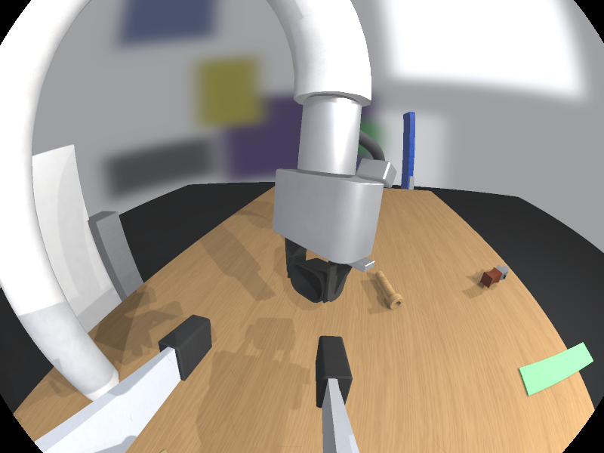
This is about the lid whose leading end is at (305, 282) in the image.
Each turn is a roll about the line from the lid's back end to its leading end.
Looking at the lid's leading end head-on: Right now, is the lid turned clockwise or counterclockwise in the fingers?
counterclockwise

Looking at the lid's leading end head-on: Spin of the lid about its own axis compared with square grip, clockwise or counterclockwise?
counterclockwise
